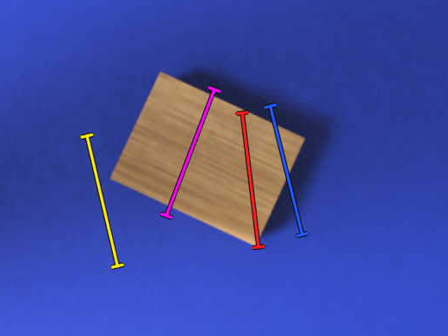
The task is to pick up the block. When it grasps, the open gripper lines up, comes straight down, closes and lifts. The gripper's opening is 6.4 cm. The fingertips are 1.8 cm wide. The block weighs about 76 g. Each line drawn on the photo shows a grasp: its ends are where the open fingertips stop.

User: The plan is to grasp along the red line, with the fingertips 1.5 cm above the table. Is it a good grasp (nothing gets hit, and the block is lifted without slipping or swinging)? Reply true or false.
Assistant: false
